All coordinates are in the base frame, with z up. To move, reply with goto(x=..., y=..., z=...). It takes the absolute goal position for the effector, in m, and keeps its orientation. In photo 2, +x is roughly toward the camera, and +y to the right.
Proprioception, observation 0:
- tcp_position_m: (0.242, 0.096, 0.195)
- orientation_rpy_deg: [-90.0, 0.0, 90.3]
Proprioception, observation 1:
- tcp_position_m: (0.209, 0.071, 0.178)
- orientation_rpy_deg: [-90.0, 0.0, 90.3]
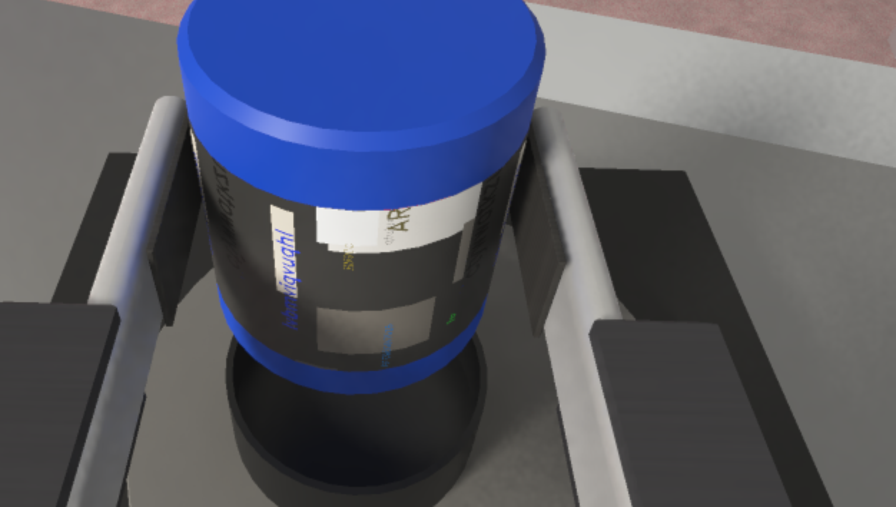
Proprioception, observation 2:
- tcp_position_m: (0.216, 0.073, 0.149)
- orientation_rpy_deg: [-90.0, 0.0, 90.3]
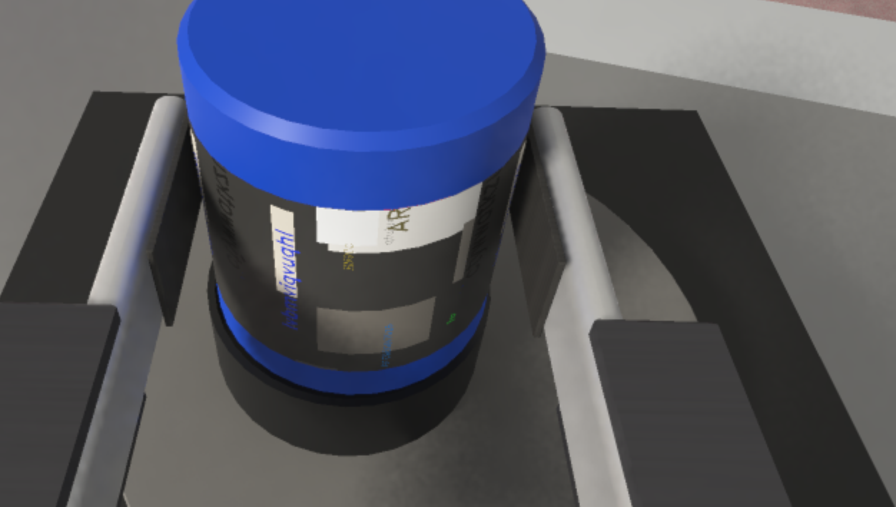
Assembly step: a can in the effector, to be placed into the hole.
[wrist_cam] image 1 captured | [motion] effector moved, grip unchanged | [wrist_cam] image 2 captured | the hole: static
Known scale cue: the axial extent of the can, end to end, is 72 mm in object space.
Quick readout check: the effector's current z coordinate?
0.149 m
